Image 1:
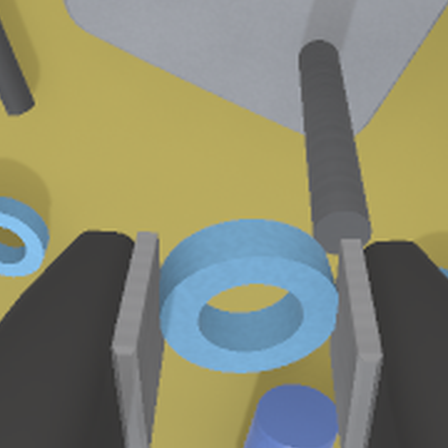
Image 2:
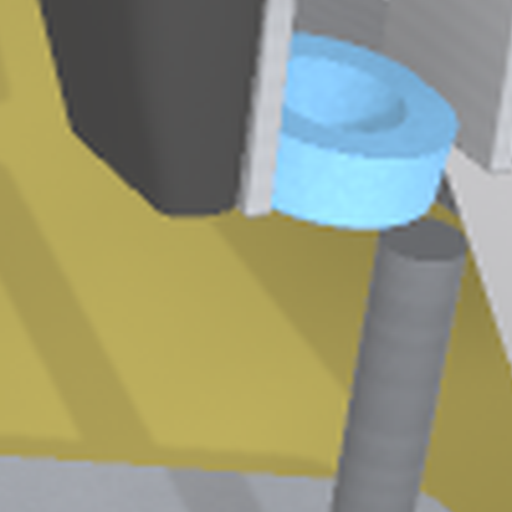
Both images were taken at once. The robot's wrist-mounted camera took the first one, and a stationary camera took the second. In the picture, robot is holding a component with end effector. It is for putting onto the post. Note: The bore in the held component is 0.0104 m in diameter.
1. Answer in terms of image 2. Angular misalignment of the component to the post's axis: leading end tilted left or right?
left

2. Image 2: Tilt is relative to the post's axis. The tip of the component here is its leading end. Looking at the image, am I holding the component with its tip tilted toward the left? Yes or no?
Yes

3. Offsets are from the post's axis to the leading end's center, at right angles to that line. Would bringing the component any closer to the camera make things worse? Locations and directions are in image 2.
Yes

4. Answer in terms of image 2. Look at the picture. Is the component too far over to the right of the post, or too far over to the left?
left

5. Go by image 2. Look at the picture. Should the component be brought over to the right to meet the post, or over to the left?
right
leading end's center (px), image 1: [244, 279]
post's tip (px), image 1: [342, 233]
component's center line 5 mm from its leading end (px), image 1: [250, 315]
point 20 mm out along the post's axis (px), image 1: [360, 367]
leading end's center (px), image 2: [313, 164]
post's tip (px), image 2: [423, 238]
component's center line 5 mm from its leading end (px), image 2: [332, 101]
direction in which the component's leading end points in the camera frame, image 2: [-0.23, 0.75, 0.62]
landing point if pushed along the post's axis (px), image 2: [297, 262]
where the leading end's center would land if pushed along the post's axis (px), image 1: [246, 232]

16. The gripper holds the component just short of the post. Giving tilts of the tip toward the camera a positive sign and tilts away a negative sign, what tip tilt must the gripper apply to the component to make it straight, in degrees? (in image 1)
-3°

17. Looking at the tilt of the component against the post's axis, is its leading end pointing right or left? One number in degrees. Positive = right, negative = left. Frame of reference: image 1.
-7
